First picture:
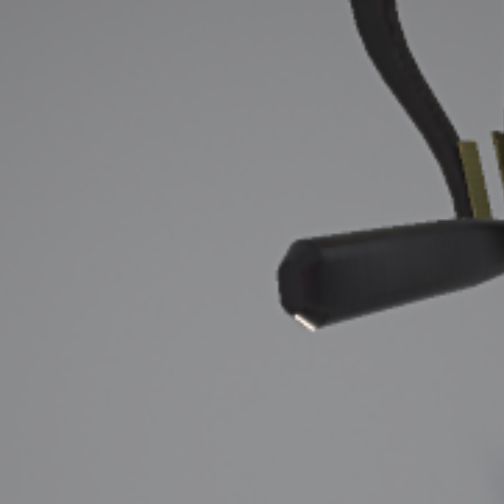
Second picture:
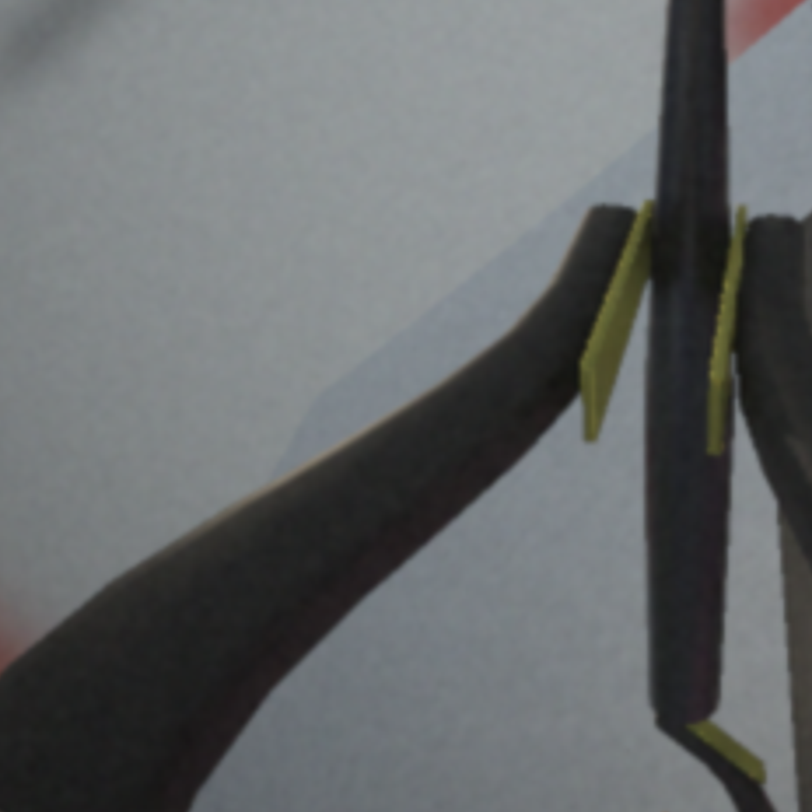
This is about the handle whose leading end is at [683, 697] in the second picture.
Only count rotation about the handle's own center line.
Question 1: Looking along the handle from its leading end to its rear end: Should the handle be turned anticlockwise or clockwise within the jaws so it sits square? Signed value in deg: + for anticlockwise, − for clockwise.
8
